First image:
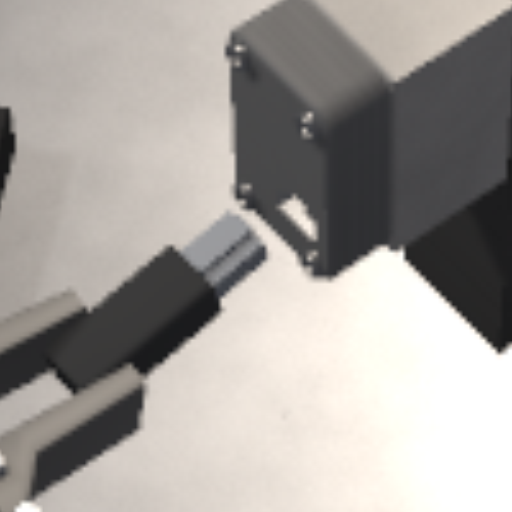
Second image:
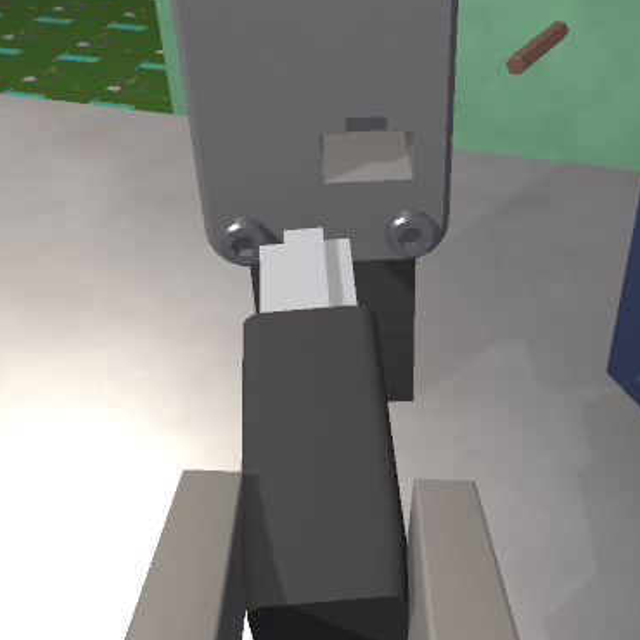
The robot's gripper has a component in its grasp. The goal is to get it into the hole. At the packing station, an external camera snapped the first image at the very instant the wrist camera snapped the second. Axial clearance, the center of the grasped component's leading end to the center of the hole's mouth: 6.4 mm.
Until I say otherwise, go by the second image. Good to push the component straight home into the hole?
No. Swing the component's back end 2 degrees left and 9 degrees to the near side, pivoting on its leading end. Shift the component 8.6 mm right and 11.2 mm to the near side. Then slide it straight in.
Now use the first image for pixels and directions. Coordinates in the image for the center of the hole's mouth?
(296, 214)
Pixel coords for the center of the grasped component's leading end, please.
(249, 234)
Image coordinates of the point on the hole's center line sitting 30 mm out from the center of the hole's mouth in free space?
(183, 288)
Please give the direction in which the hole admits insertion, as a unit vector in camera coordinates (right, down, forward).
[0.79, -0.51, 0.35]
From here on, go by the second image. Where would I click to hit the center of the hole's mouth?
(367, 157)
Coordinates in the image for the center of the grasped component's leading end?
(306, 259)
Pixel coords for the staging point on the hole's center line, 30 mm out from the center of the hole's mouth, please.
(381, 293)
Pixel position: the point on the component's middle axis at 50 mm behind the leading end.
(330, 625)
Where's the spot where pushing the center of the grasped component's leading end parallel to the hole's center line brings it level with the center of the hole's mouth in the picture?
(306, 233)
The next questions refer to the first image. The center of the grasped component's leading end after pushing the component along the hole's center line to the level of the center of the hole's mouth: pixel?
(272, 218)
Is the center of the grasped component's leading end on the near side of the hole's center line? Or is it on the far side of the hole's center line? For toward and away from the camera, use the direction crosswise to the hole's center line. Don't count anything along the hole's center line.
Far side
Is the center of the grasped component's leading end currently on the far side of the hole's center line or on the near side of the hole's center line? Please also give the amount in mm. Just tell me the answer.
Far side, 14.0 mm
